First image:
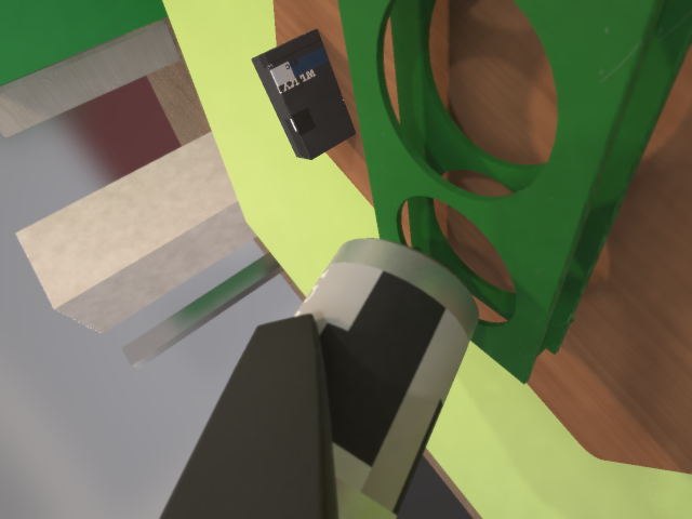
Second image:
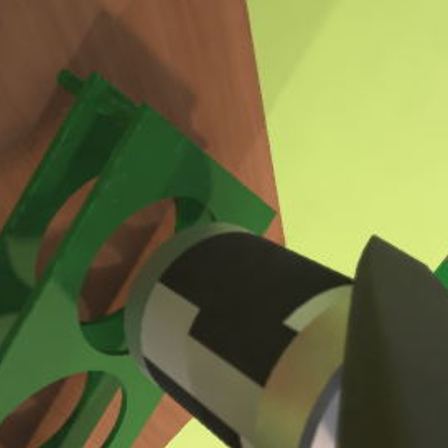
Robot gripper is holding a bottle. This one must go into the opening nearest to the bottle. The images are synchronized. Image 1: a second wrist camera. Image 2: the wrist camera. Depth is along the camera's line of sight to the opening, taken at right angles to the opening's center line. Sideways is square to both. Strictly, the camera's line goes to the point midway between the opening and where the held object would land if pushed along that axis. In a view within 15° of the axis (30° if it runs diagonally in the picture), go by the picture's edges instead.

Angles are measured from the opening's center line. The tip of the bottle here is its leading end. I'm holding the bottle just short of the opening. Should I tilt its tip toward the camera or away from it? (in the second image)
Toward the camera.
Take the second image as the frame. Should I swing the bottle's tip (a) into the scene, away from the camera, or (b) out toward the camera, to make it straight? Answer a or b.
b
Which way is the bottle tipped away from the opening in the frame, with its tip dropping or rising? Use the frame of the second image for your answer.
dropping
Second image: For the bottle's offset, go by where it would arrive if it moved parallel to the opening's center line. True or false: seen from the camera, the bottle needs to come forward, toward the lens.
True
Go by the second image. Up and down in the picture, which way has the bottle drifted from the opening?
Up
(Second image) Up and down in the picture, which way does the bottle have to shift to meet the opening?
Down
